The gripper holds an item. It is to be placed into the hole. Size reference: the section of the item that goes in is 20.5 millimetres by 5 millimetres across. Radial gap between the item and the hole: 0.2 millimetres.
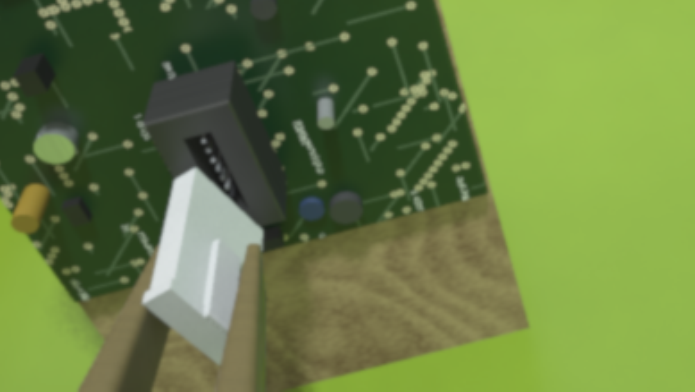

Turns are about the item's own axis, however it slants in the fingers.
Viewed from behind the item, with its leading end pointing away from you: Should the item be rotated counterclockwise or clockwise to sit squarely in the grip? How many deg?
Clockwise, 32°

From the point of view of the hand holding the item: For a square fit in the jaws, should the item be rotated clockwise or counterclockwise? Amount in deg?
Clockwise, 32°
